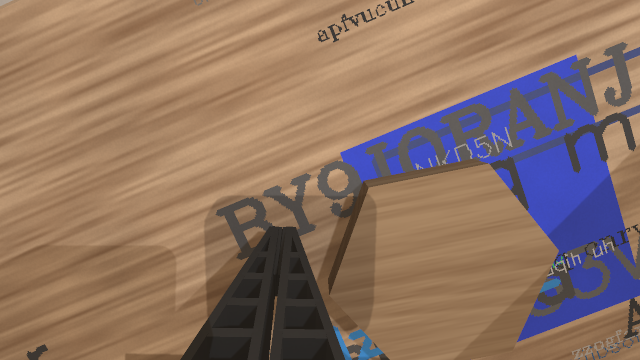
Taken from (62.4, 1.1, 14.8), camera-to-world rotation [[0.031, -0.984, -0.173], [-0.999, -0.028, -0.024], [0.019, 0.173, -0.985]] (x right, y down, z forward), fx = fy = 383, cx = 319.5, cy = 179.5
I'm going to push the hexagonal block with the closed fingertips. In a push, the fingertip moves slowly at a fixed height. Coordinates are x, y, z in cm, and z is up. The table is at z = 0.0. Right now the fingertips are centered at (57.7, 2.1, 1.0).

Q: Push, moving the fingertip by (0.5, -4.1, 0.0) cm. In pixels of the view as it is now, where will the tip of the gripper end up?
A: (391, 227)

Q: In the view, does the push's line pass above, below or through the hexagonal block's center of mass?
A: Above it

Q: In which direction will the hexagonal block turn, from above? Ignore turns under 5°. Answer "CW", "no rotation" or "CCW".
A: CW

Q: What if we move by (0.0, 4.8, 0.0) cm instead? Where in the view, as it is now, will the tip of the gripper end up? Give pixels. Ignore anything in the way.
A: (154, 234)

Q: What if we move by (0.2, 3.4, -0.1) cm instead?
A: (193, 229)

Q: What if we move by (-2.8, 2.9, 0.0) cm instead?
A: (207, 304)
